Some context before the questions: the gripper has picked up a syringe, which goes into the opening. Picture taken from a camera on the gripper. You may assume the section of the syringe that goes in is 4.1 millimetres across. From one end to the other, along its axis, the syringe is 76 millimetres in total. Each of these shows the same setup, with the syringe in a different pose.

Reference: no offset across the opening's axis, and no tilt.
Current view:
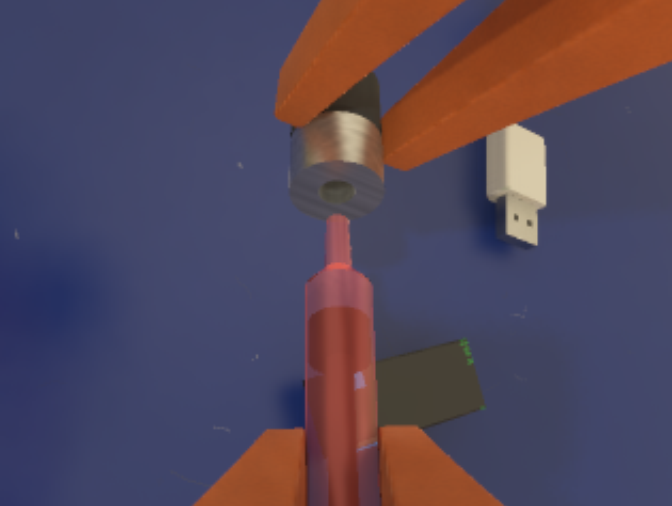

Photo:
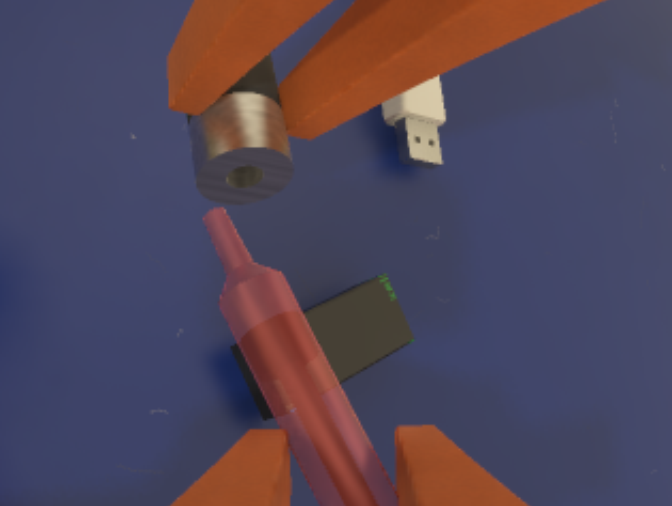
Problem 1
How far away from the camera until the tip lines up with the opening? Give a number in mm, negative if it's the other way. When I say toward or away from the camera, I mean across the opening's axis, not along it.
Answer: 5.5

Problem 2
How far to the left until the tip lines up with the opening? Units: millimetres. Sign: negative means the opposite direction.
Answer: -5.3

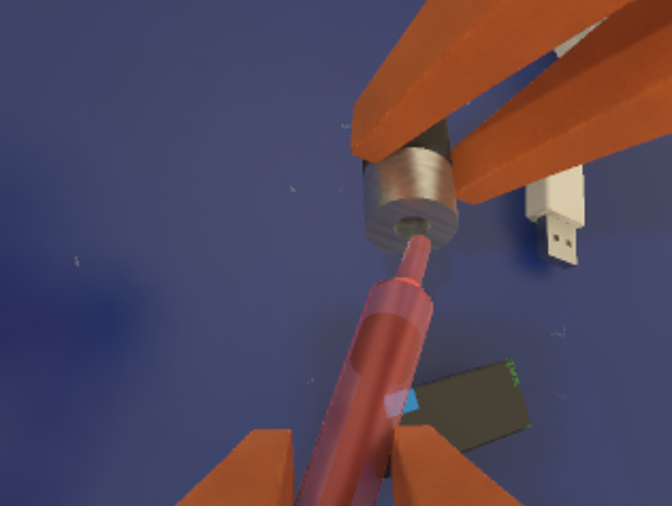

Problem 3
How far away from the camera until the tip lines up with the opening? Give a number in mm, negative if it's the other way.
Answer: 1.5

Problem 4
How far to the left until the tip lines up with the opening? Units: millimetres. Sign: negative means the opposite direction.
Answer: 1.2

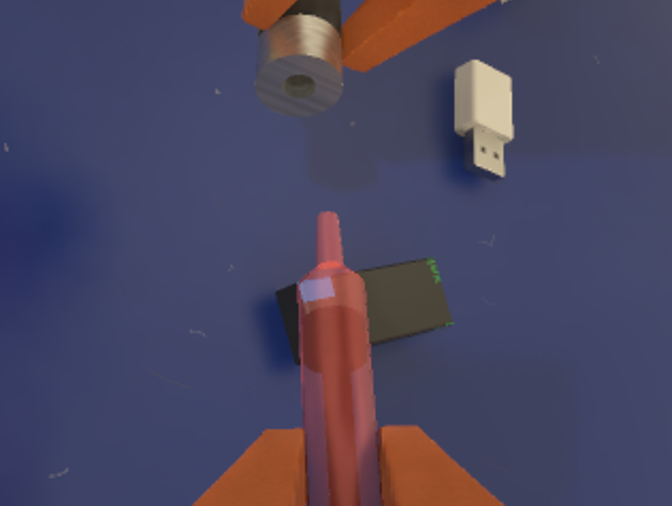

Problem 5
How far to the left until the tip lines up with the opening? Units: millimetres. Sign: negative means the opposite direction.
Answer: 4.4

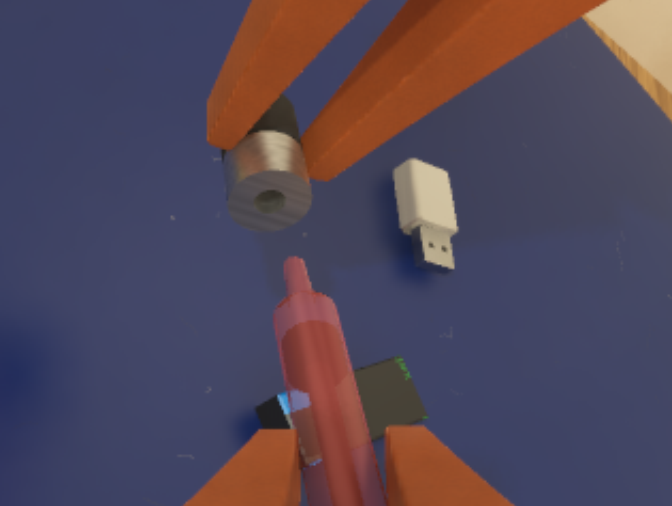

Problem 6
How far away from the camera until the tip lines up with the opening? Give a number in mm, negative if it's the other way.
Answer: 2.7

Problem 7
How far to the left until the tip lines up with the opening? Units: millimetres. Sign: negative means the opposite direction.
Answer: 2.1

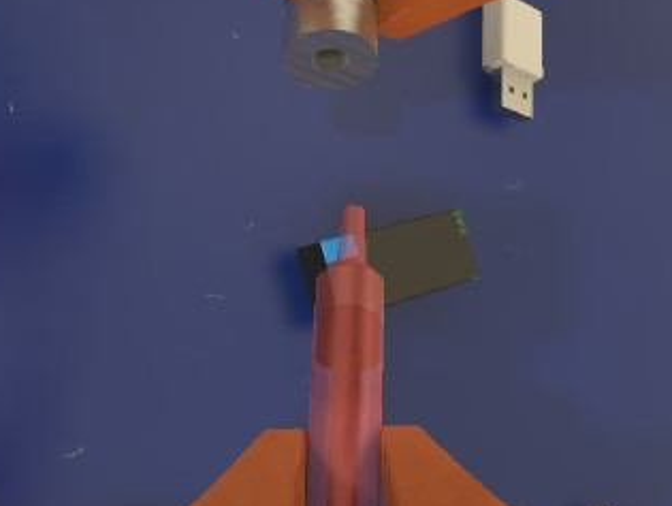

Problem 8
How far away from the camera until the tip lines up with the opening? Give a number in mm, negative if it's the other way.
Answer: -7.0

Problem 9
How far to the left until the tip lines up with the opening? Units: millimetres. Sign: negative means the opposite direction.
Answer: 3.2
